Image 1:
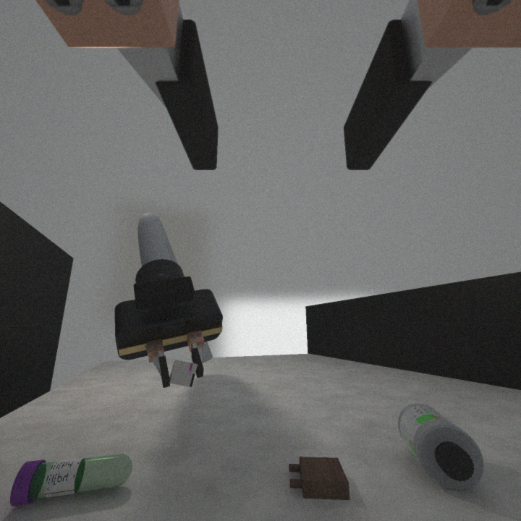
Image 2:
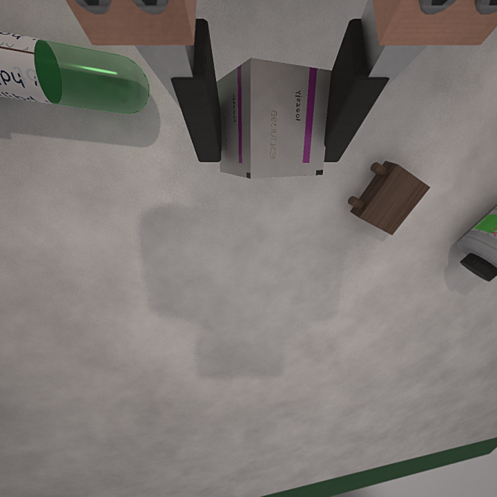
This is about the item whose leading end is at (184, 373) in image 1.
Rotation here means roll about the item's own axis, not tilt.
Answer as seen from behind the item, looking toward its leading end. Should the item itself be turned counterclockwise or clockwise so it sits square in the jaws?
Clockwise
